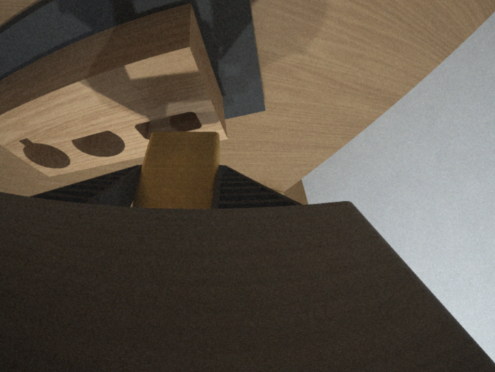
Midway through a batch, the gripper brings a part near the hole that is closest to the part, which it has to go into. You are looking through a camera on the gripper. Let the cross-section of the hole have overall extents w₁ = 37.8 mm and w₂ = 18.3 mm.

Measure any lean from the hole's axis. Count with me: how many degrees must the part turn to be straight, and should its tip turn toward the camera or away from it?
16 degrees, toward the camera.

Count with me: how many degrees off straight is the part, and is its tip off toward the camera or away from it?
16 degrees, away from the camera.

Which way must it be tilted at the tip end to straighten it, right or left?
left

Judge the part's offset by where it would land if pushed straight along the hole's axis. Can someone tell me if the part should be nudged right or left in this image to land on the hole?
It should be nudged left.

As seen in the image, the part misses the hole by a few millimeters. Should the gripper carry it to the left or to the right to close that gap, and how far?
To the left, 10 mm

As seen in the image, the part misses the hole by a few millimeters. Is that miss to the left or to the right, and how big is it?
To the right, 10 mm

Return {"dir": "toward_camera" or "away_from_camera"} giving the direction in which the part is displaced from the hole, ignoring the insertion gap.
{"dir": "toward_camera"}

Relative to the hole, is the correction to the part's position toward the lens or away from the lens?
Away from the lens

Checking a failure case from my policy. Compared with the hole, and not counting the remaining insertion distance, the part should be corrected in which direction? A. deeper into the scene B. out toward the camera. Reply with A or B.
A

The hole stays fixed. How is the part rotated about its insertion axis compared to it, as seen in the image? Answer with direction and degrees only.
clockwise 12 degrees

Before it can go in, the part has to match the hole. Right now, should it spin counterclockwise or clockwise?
counterclockwise
